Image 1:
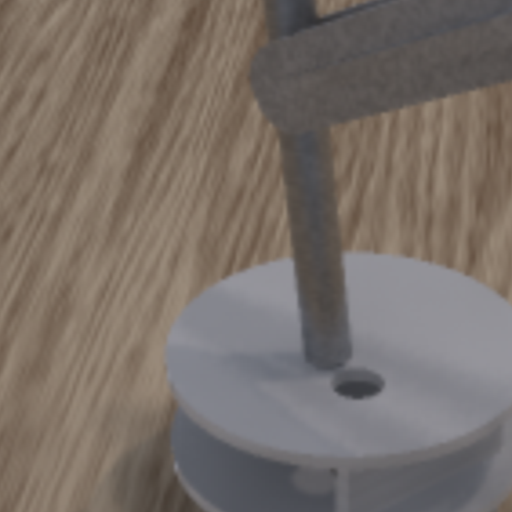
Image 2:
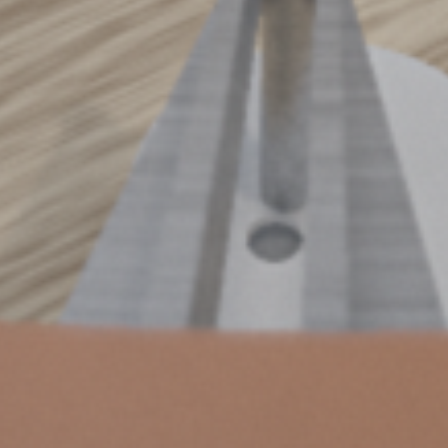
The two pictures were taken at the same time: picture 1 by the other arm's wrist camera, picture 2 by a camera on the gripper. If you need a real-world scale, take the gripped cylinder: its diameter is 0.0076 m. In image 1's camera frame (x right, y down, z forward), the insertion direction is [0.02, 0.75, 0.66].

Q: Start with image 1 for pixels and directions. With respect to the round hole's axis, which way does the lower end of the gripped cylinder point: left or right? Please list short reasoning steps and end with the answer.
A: Lower end at (329, 360)
50 mm back along its center line: (294, 42)
If it were straight, that would be at (329, 58)
The difference has a component of 36.2 px left
At about 7.12 px/mm, that's 36.2 / 7.12 = 5.1 mm
Its upper end leans asin(5.1 / 50) = 6° that way, so its lower end points right
So: Right
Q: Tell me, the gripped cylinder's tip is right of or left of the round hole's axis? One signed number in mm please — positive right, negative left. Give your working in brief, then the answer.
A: Lower end at (329, 360), round hole at (357, 383)
Gap along the axis ≈ 0.6 mm
Pushed straight in, it lands at (329, 364)
Its miss has a component of 28.8 px left
Scale that way ≈ 6.4 px/mm
Offset = 28.8 / 6.4 = 4.5 mm
So: -4.5
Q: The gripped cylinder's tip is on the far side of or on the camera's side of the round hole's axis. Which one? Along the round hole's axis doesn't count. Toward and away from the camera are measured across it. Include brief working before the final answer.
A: Image 1: lower end at (329, 360), round hole at (357, 383)
Image 2: lower end at (285, 196), round hole at (274, 238)
Let g be the gap along the axis, d the offset away from image 1's camera, and s the offset to the right in image 1
s ≈ -4.5 mm
In image 1 it looks 3.5 mm out along the axis: 0.83 g + 0.56 d + 0.01 s = 3.5
In image 2 it looks 2.0 mm across the axis (right is positive): 0.83 d + 0.55 s = 2.0
Solving: g = 0.6 mm, d = 5.4 mm
So: Far side
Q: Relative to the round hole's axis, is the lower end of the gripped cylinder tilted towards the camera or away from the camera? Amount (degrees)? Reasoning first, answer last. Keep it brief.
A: If it were straight, the gripped cylinder would be seen about 56° from end-on
It's seen about 64° from end-on
Its upper end leans 64 - 56 = 8° away from the camera, so its lower end points towards the camera
So: Towards, 8°
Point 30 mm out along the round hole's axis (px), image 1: (360, 210)
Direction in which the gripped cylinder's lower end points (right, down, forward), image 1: [0.11, 0.83, 0.55]
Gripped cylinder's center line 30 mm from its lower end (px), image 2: (288, 47)
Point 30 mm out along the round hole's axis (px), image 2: (266, 119)
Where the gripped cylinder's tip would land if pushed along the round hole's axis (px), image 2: (285, 198)
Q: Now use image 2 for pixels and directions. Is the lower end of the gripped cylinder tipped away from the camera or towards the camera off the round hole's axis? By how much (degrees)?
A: Towards, 9°
